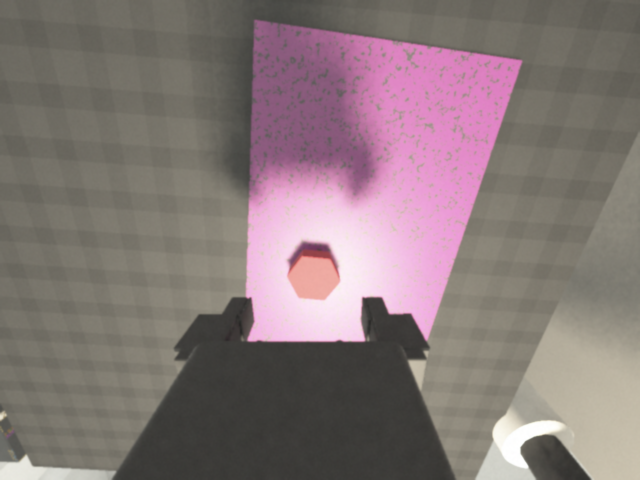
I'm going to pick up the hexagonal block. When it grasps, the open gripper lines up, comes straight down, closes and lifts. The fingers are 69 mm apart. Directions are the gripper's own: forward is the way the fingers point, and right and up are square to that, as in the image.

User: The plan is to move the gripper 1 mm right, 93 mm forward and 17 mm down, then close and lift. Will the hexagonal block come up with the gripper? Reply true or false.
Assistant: true

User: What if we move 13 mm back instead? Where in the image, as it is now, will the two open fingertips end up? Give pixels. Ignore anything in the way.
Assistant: [248, 322] and [364, 321]

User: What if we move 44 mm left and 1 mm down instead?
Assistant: [185, 310] and [292, 310]

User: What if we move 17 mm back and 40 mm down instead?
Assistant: [253, 378] and [361, 378]

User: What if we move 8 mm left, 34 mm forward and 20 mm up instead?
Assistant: [252, 259] and [345, 258]
